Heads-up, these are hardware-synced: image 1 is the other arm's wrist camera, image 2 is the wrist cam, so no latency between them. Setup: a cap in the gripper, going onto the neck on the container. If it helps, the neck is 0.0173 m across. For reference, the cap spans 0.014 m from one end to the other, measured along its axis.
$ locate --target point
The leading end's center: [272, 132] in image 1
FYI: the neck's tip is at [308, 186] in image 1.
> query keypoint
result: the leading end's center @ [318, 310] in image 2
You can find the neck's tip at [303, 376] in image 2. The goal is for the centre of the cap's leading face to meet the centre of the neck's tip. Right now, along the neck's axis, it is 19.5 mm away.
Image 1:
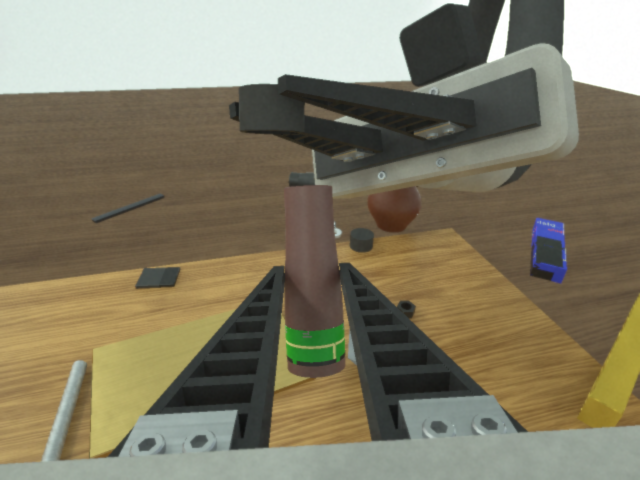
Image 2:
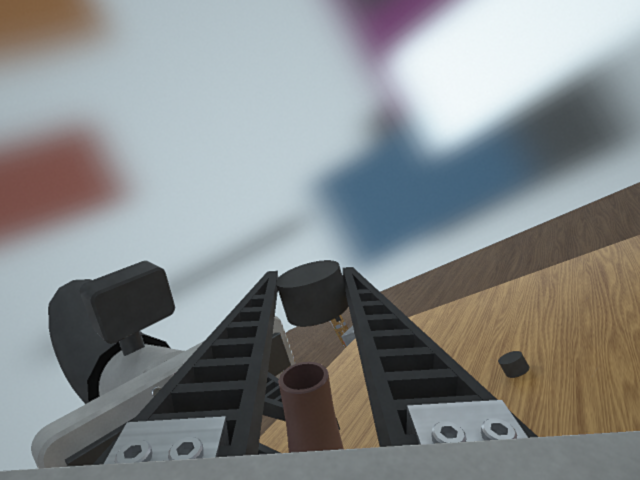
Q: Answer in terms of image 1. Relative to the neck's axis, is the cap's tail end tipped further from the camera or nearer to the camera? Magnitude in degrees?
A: nearer, 7.2°
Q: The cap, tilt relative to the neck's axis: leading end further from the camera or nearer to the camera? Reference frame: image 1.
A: further
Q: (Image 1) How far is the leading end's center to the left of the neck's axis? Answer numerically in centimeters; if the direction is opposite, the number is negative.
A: 1.17
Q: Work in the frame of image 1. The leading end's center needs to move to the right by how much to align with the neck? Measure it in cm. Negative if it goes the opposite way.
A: 1.17
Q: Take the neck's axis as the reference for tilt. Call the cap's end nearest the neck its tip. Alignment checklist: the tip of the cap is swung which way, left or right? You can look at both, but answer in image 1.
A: left
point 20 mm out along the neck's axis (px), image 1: [305, 130]
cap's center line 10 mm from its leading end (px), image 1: [272, 102]
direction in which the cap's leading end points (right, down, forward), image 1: [-0.02, 0.98, 0.19]
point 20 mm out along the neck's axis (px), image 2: [294, 324]
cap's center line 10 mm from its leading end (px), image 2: [310, 284]
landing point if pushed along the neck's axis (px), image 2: [325, 358]
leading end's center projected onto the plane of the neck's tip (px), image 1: [275, 188]
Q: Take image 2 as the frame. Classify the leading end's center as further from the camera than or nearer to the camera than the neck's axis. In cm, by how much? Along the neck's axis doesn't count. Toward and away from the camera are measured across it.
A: further, 0.78 cm
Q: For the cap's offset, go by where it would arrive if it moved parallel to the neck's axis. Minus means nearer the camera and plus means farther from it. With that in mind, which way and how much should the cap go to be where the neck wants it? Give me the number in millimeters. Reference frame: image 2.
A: -7.8 mm
